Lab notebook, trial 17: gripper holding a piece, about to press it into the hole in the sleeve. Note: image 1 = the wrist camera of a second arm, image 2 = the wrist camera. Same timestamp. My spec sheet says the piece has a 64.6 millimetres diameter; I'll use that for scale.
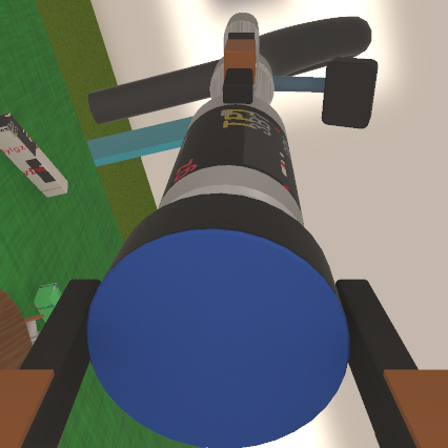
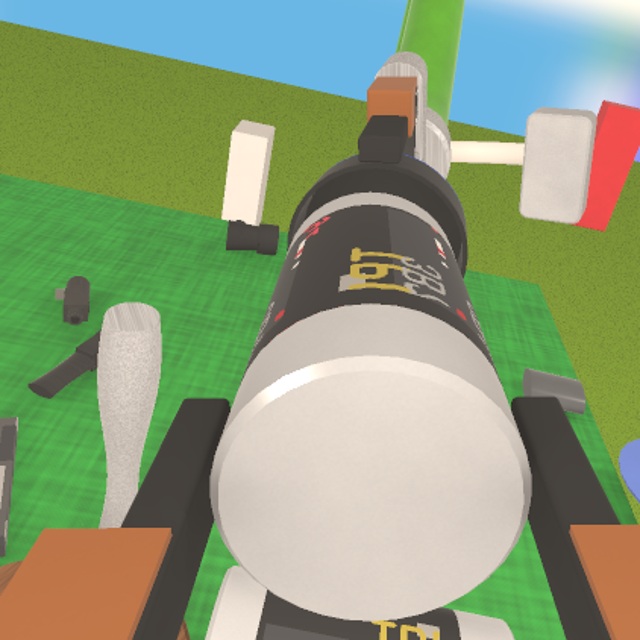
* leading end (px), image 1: (226, 259)
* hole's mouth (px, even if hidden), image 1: (221, 295)
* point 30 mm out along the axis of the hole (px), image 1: (225, 253)
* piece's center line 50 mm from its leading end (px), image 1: (231, 198)
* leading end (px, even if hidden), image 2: (370, 272)
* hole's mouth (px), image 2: (376, 253)
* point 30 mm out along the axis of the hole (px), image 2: (367, 279)
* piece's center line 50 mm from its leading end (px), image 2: (370, 331)
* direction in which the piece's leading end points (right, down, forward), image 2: [-0.01, -0.33, 0.94]
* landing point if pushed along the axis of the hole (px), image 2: (377, 252)
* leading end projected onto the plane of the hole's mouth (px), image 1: (222, 294)
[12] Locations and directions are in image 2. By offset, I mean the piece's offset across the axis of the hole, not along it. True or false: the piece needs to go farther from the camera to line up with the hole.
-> True
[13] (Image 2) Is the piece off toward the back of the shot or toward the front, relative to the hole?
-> Toward the front
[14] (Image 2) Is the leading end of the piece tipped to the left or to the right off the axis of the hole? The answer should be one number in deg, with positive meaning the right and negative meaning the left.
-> -7
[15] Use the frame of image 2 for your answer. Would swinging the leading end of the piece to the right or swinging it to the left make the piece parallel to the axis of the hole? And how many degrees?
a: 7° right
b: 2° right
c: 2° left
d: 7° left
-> a
